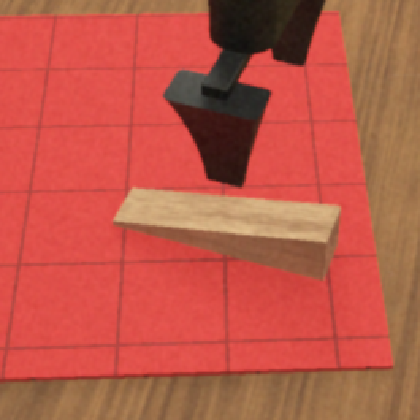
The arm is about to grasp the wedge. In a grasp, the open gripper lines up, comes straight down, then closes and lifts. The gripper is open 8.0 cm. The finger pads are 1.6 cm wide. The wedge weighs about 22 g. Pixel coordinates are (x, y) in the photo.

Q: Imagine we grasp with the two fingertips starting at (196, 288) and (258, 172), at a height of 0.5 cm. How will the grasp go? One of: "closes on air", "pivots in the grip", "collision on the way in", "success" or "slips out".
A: success
